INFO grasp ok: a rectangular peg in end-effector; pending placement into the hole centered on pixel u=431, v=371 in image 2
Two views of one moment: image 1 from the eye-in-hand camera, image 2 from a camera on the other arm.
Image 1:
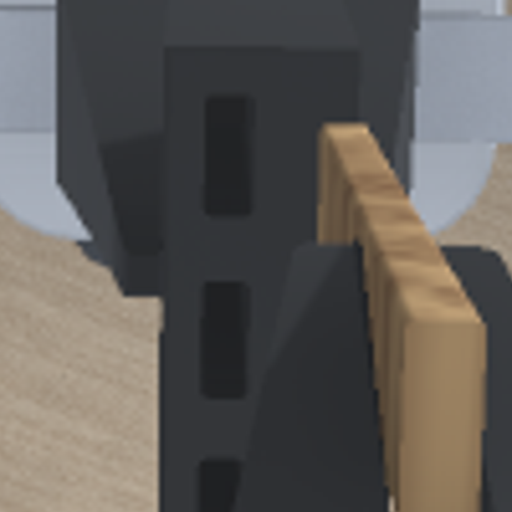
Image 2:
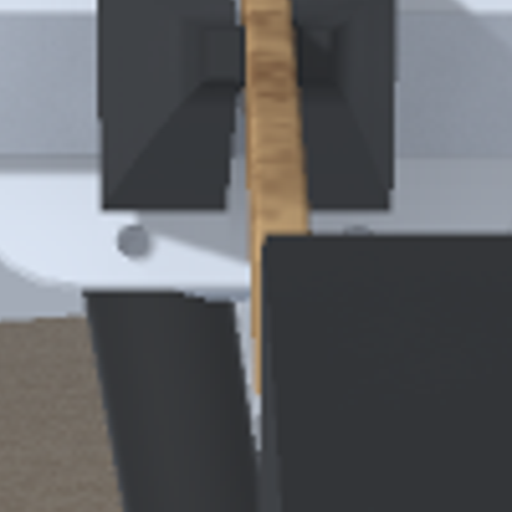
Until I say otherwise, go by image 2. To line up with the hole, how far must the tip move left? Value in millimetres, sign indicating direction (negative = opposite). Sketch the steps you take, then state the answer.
Tip at (283, 327), hole at (431, 371)
Gap along the axis ≈ 10.0 mm
Pushed straight in, it lands at (287, 378)
Its miss has a component of 143.1 px left
Scale that way ≈ 13.86 px/mm
Offset = 143.1 / 13.86 = 10.3 mm
Answer: -10.3
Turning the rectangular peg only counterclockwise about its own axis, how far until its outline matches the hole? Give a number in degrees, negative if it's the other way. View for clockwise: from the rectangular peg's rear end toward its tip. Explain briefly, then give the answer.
Across its tip, its midline runs from (254, 327) to (311, 327)
Matched to the hole, that would run from (254, 327) to (311, 327)
So it's rolled about 0°
Answer: 0
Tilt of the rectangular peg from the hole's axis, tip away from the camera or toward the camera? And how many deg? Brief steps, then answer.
Tip at (283, 327)
50 mm back along its center line: (269, 86)
If it were straight, that would be at (267, 135)
The difference has a component of 48.2 px toward the camera
At about 10.51 px/mm, that's 48.2 / 10.51 = 4.6 mm
Its rear end leans asin(4.6 / 50) = 5° that way, so its tip points away from the camera
Answer: away, 5°
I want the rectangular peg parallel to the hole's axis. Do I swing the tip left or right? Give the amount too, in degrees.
right, 1°
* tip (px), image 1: (342, 188)
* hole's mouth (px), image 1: (229, 156)
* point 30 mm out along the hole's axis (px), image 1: (232, 238)
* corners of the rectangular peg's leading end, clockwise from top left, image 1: (321, 124), (368, 125), (364, 251), (317, 250)
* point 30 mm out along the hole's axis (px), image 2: (399, 234)
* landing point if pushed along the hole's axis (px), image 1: (336, 163)
